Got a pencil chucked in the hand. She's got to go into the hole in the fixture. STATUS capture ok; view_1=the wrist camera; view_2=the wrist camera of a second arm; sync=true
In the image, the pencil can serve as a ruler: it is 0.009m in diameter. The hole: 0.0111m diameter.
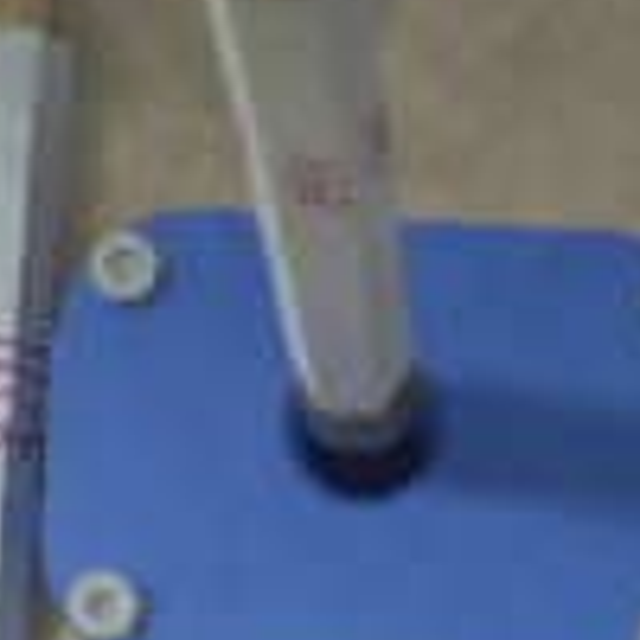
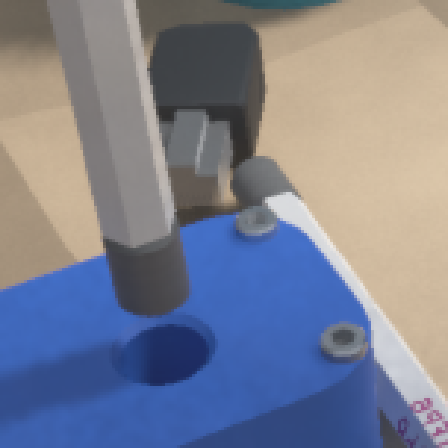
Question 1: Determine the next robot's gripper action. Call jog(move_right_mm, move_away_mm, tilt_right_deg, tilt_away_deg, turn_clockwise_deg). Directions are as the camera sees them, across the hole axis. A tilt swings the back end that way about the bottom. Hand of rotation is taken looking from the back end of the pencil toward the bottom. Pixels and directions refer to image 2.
jog(-0.2, 0.3, 0, 0, 0)
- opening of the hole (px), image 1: (365, 427)
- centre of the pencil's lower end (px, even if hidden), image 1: (359, 397)
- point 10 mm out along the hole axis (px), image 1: (360, 396)
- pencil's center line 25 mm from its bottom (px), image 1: (344, 312)
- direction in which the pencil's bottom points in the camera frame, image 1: [0.00, 0.00, 1.00]
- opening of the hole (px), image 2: (163, 348)
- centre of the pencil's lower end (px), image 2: (154, 298)
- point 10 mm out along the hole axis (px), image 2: (150, 287)
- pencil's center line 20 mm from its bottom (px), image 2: (126, 163)
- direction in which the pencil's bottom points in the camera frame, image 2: [0.04, 0.70, 0.71]
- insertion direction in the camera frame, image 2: [0.04, 0.70, 0.71]
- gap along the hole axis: 8.5 mm
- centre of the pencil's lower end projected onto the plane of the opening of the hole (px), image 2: (165, 349)
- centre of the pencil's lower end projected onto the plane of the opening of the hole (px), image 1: (364, 423)

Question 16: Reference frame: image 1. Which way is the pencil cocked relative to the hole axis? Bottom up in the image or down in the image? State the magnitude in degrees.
0°
